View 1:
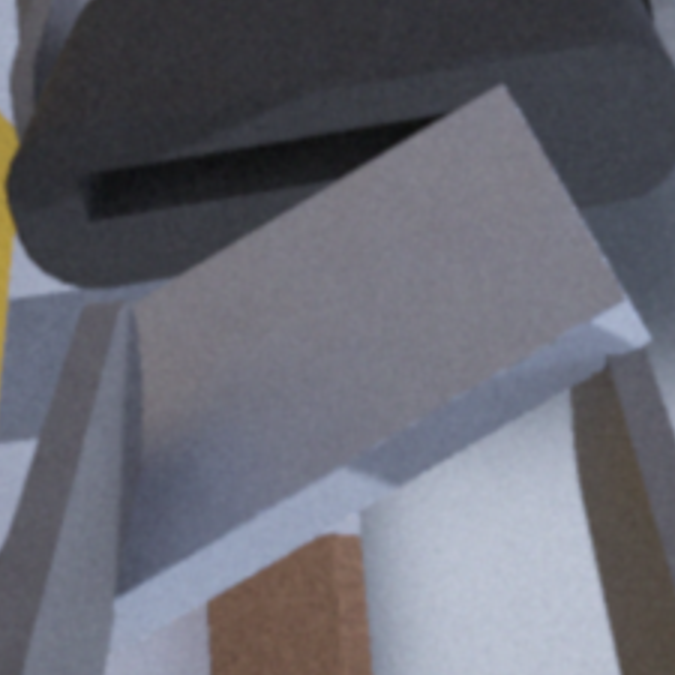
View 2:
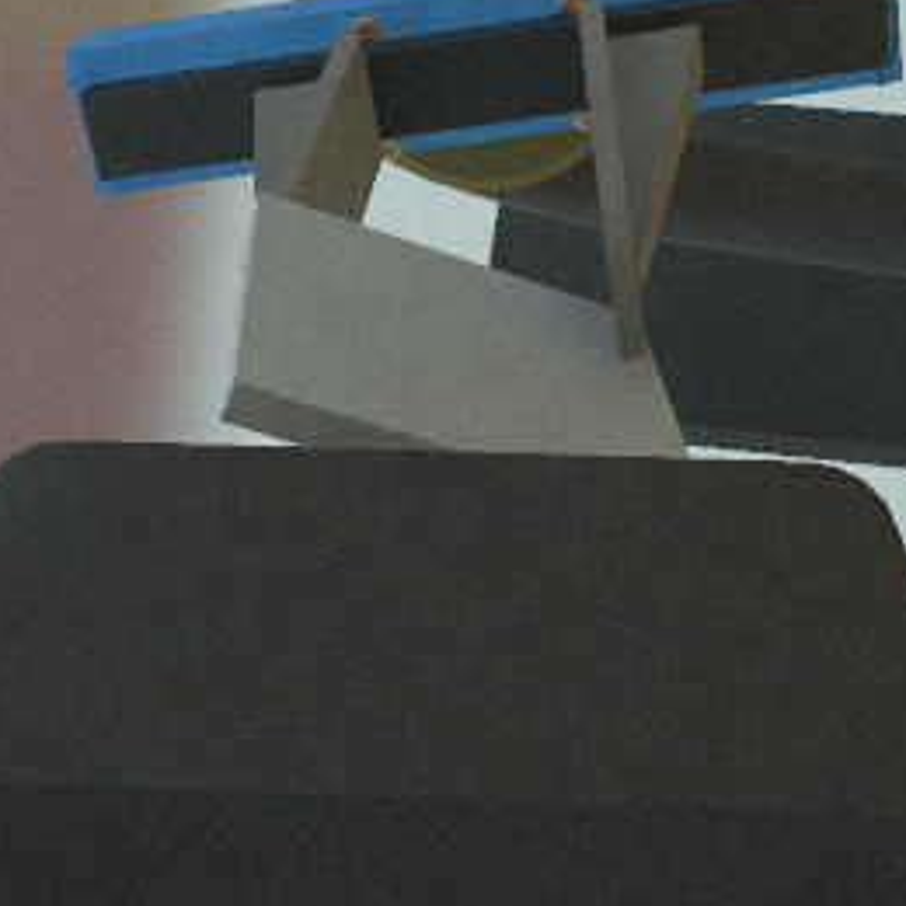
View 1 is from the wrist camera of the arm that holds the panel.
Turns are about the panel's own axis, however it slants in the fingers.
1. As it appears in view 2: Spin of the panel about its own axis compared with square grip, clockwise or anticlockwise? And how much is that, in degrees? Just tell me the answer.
Clockwise, 30°
